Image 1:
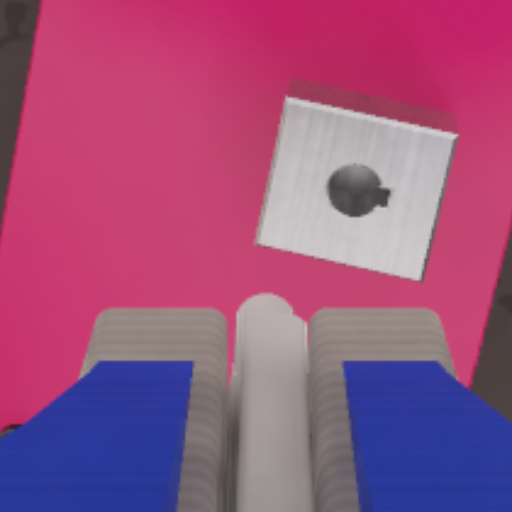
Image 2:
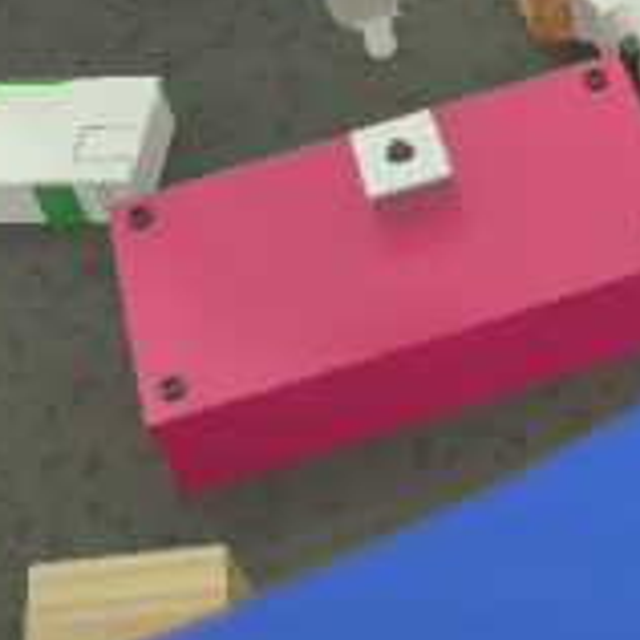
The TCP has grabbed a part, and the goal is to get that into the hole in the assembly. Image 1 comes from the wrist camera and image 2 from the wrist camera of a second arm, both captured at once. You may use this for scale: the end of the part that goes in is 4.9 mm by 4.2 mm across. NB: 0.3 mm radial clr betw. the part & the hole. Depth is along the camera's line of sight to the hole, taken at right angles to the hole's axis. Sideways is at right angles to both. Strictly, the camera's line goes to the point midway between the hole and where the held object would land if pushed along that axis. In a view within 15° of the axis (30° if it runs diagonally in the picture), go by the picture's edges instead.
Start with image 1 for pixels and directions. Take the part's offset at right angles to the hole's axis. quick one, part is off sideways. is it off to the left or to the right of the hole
to the left
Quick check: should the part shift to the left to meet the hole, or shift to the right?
It should shift to the right.
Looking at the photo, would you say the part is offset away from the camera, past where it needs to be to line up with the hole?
Yes
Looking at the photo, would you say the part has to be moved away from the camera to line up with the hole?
No
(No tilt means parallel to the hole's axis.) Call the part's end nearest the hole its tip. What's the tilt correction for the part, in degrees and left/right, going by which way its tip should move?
5° right
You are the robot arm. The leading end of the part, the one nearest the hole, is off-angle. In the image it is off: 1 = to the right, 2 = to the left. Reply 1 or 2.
2
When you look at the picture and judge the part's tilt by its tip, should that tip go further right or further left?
The tip should go further right.
